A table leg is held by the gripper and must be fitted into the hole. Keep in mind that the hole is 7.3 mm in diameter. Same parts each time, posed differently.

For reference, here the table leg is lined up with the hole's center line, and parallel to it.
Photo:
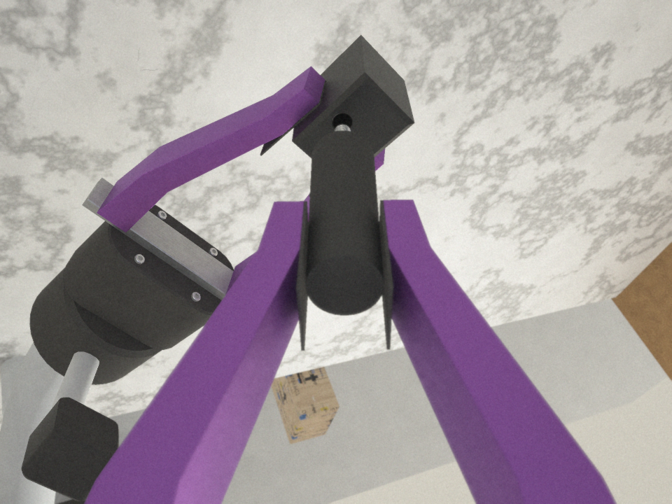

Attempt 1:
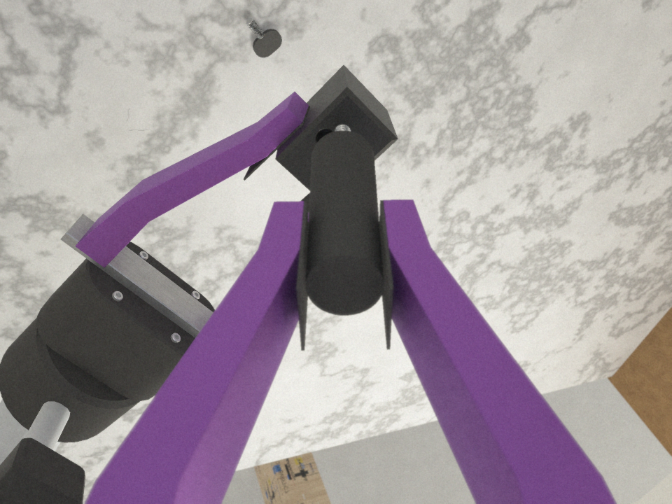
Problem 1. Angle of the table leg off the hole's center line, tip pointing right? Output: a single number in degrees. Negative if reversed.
2
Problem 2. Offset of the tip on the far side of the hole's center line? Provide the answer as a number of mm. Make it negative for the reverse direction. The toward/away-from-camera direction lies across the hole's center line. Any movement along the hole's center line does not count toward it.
-4
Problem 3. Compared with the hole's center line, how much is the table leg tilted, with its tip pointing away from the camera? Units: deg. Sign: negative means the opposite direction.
-9
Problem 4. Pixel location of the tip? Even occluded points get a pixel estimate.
(342, 131)
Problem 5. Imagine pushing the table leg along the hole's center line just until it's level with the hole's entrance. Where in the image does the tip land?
(342, 128)

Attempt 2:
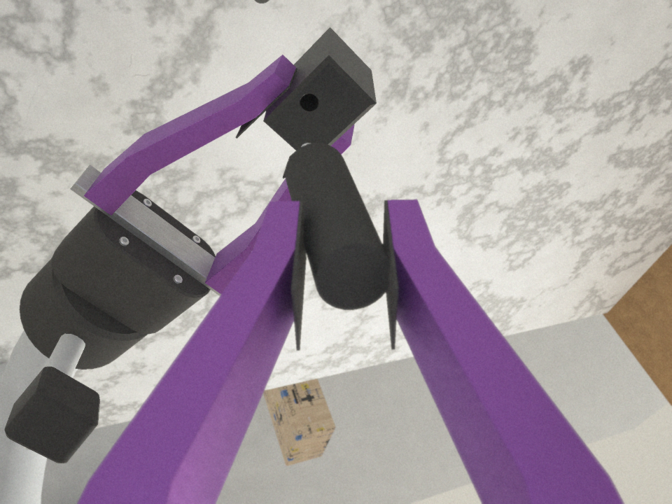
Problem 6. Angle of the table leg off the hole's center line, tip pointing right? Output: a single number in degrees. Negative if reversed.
-9
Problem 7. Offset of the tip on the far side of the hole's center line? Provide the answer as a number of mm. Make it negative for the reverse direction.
7
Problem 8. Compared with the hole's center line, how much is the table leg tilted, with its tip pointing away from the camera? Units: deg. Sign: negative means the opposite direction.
5
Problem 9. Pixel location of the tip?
(307, 150)
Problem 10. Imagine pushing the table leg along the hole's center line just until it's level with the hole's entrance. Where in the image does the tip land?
(310, 119)

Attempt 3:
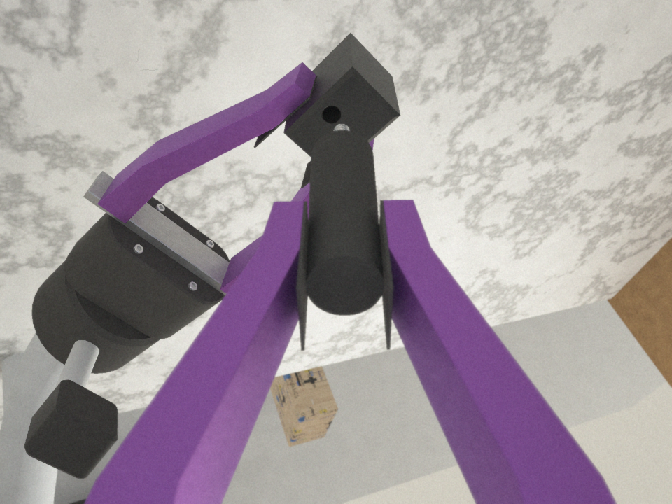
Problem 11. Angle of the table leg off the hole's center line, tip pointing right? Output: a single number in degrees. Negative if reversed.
0
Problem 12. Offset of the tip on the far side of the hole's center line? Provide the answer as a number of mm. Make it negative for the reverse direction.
-2
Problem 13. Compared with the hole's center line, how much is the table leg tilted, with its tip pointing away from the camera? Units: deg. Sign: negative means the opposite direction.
-1
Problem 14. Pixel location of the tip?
(341, 130)
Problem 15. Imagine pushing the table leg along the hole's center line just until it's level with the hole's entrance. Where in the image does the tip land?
(341, 109)

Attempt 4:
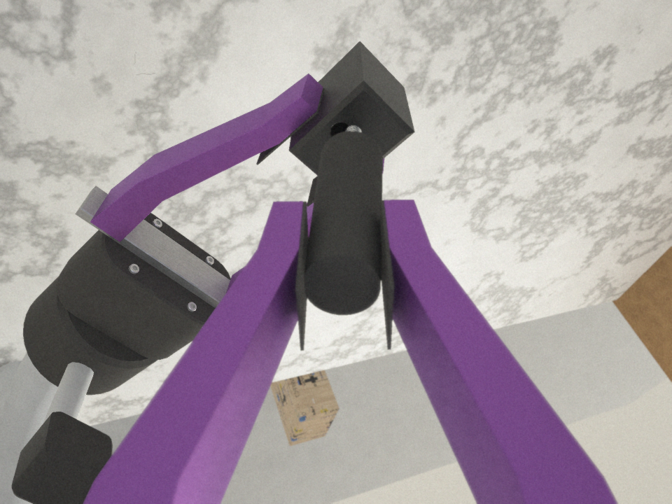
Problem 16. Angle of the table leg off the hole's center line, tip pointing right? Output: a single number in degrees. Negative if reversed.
3
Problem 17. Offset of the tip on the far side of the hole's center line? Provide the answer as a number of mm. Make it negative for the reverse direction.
0
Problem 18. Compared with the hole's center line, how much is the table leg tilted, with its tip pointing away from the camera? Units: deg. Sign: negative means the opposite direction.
0
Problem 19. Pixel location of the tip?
(353, 132)
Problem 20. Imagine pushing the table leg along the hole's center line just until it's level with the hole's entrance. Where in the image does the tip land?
(353, 132)

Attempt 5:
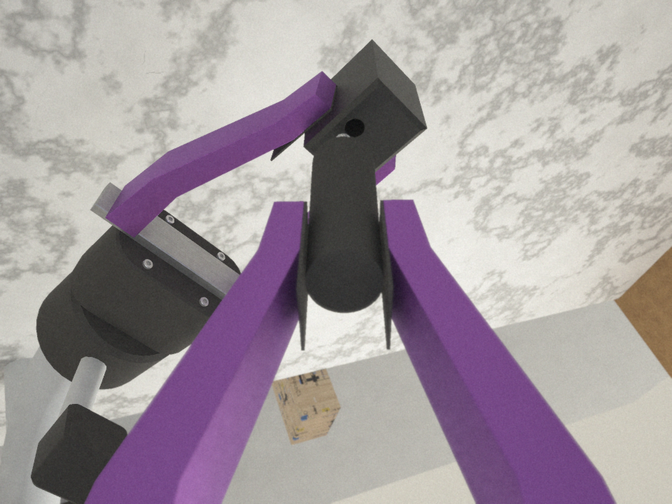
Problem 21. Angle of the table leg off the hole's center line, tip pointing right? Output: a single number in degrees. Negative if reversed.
0
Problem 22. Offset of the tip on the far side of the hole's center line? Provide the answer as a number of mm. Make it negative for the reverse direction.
2
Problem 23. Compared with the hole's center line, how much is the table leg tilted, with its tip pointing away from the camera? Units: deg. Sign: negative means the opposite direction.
3
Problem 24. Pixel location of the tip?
(343, 140)
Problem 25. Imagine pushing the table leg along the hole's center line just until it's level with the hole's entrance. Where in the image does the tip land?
(342, 134)

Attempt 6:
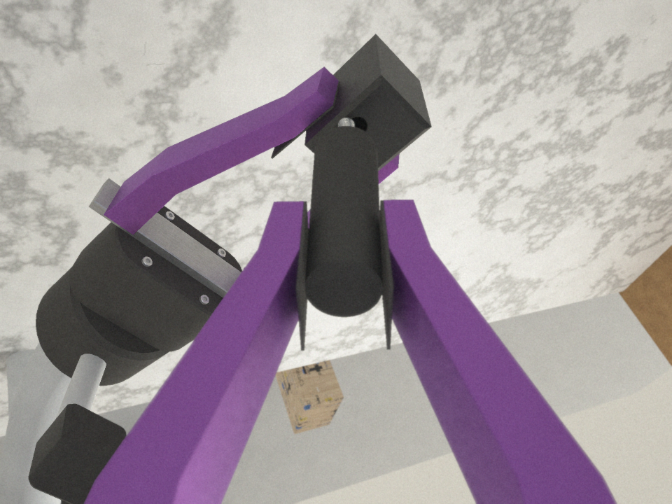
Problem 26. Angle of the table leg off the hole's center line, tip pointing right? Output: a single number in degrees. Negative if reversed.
1
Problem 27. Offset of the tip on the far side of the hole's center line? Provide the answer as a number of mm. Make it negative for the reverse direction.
-1
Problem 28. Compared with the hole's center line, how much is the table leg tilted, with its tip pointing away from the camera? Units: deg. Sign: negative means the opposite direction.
-1
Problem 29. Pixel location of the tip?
(346, 124)
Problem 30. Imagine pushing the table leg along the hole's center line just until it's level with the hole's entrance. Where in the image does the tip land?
(346, 124)
